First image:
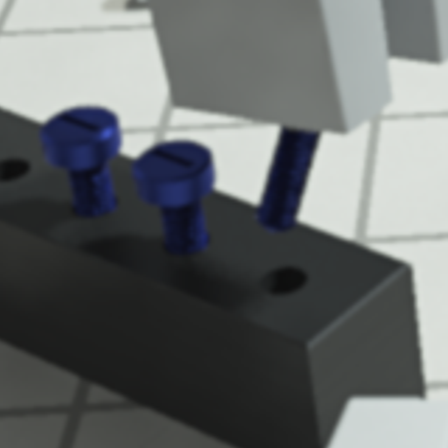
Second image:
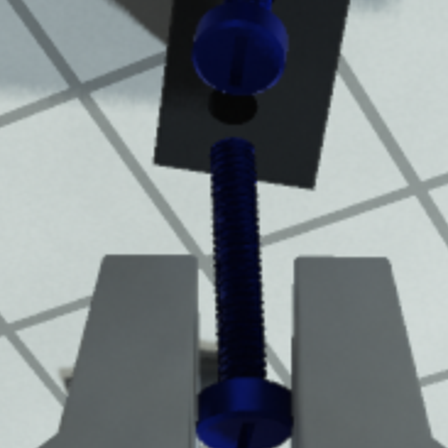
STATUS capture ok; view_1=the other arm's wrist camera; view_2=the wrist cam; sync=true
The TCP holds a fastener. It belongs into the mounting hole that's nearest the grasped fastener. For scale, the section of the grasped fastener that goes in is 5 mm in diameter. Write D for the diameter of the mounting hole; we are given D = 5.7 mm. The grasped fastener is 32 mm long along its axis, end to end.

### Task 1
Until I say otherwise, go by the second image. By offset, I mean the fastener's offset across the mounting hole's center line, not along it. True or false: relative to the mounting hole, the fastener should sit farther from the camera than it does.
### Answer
True

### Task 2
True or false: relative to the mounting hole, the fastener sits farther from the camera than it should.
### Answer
False

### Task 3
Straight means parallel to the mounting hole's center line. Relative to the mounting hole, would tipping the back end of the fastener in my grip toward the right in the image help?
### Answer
No

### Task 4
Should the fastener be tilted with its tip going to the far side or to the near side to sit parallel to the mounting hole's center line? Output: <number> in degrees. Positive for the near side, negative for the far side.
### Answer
-17

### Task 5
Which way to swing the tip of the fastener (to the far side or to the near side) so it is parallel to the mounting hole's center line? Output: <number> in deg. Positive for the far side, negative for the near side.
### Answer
17
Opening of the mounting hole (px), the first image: [283, 280]
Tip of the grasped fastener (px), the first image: [275, 220]
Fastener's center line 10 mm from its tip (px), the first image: [294, 152]
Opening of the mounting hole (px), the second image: [232, 105]
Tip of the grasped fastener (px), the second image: [232, 148]
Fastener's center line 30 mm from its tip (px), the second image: [244, 415]
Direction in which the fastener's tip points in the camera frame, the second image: [-0.04, -0.76, 0.65]
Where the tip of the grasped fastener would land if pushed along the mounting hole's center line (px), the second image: [239, 101]
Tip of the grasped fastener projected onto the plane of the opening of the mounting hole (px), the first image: [283, 275]

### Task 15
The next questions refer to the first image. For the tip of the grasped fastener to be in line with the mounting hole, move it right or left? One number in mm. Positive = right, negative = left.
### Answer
-0.1
